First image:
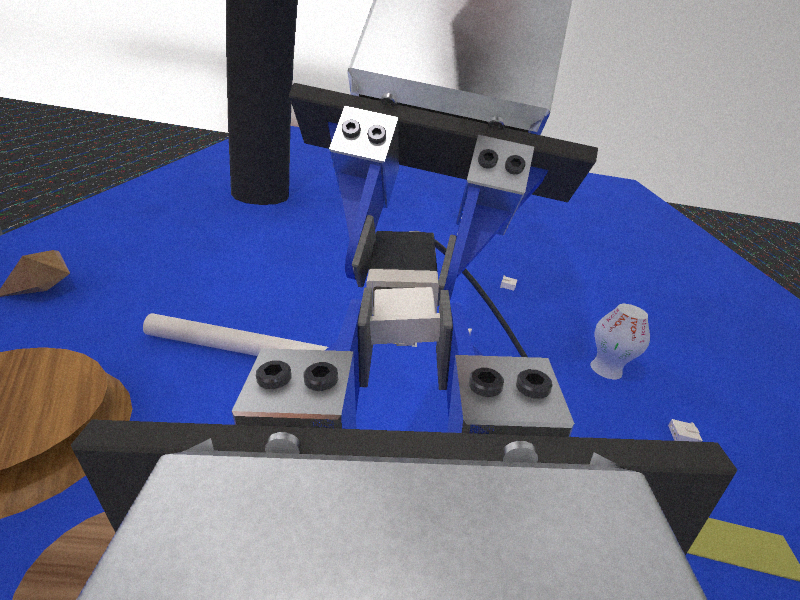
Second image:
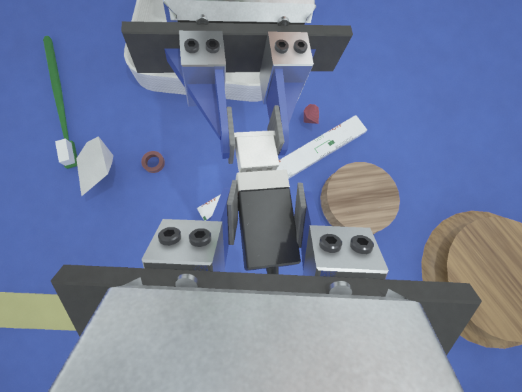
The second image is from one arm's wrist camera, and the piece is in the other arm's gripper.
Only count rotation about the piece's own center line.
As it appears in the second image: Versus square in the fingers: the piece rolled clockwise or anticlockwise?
Clockwise
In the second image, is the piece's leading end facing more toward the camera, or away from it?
Toward
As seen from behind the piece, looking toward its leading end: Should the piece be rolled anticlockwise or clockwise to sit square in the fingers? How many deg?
Clockwise, 4°
